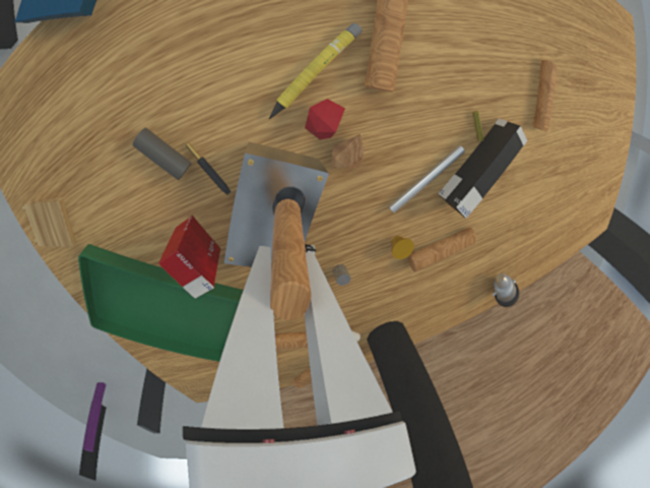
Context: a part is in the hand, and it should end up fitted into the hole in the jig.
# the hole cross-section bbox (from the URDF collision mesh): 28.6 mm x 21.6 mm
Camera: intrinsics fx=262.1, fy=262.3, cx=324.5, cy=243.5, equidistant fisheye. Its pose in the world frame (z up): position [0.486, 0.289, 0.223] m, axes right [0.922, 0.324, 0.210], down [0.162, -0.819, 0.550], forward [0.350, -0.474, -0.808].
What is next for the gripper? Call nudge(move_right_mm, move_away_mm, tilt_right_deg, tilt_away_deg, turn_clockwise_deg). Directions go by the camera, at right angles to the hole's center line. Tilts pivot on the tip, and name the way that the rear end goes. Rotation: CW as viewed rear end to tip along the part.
nudge(2.8, -5.8, 4, 2, 4)
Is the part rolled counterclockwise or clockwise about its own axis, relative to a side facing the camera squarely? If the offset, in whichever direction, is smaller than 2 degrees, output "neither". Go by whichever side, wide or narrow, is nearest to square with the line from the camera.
clockwise
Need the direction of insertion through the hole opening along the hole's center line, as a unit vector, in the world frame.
[0.00, 0.00, -1.00]
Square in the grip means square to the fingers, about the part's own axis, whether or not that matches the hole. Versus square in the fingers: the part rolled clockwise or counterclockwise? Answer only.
counterclockwise
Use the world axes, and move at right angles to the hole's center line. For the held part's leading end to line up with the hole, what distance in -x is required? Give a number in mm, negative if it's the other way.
0.0
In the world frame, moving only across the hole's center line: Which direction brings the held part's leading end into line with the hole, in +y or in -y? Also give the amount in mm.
+y, 6.4 mm
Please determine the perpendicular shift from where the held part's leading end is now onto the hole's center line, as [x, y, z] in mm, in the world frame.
[0.0, 6.4, 0.0]
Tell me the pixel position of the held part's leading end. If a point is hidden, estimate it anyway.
(286, 214)
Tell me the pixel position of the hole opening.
(288, 204)
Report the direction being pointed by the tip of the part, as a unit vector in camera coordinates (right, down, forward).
[-0.14, -0.54, 0.83]
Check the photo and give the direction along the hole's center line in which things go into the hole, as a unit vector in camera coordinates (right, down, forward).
[-0.21, -0.55, 0.81]
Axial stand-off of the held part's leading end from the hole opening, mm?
3.2 mm
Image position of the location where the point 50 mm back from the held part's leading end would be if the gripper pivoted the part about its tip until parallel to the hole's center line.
(294, 251)
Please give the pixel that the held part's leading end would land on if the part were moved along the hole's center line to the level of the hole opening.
(286, 212)
